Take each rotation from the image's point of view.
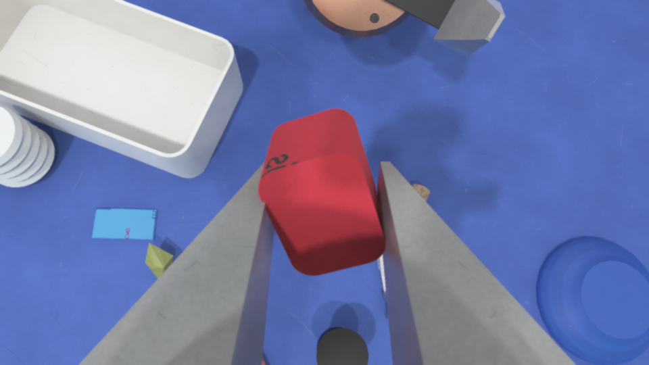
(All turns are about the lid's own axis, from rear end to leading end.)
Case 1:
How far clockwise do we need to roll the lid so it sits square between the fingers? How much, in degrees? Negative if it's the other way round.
+18
